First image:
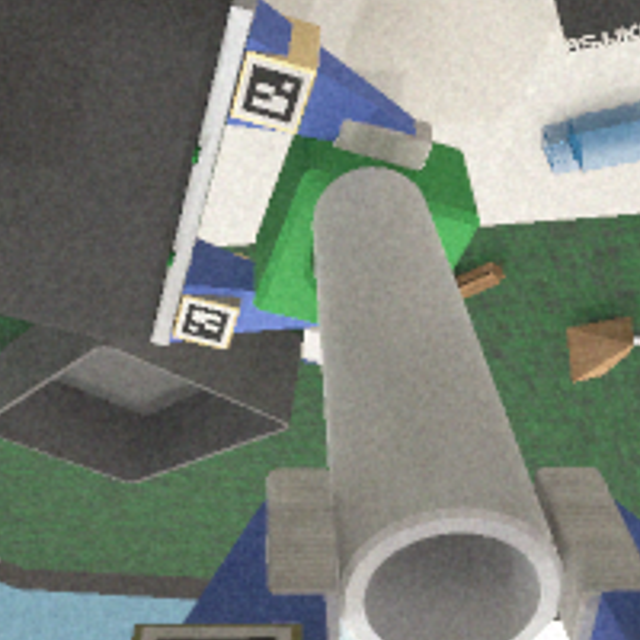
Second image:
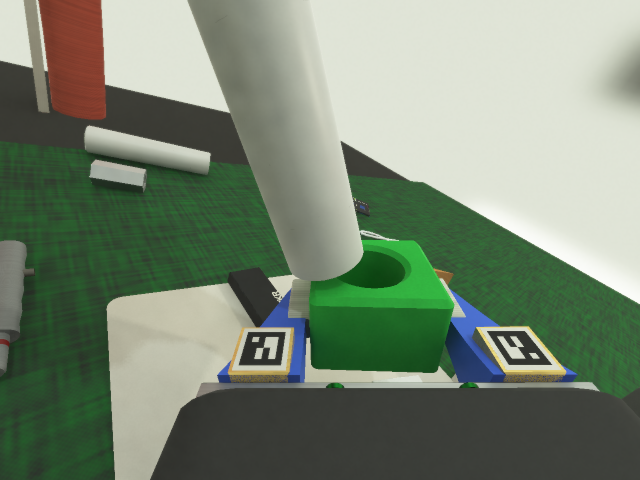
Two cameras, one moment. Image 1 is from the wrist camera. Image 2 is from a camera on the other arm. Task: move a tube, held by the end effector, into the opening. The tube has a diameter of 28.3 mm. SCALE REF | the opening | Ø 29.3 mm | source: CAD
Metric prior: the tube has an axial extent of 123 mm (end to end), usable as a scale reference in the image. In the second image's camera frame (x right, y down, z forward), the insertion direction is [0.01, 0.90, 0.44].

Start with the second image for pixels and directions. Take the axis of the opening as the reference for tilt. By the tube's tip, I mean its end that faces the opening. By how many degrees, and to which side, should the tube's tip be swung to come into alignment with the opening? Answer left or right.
14 degrees, left
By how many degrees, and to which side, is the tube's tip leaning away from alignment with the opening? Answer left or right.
14 degrees, right
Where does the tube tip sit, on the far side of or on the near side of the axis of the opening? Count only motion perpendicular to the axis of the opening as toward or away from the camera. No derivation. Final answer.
near side
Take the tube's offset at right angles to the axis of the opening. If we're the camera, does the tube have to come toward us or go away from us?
away from us
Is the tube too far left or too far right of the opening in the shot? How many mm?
Left, 16.3 mm
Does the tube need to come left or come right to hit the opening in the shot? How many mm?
Right, 16.3 mm
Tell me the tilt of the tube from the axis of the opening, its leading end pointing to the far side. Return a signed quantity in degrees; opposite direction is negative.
5
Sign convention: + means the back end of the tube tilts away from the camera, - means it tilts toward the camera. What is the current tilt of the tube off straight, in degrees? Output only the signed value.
-5
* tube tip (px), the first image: (370, 223)
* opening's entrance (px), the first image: (366, 263)
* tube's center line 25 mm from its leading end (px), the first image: (379, 266)
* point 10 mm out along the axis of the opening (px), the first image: (368, 288)
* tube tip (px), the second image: (325, 256)
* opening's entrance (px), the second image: (367, 263)
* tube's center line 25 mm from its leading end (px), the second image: (307, 194)
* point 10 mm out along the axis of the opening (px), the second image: (369, 241)
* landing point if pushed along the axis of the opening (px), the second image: (325, 270)
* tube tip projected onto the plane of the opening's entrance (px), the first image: (368, 208)
